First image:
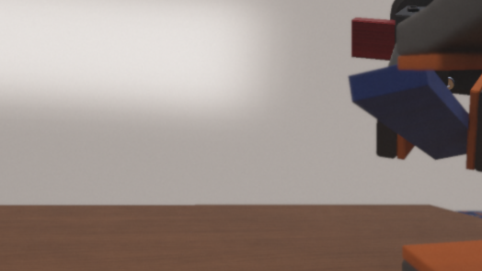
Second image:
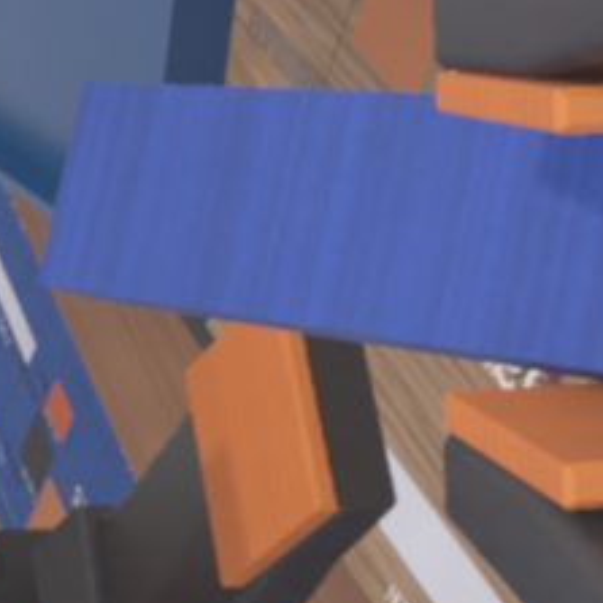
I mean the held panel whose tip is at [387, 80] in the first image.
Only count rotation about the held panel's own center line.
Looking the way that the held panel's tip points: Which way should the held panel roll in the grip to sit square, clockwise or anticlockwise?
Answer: anticlockwise

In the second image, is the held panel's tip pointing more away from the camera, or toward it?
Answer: away
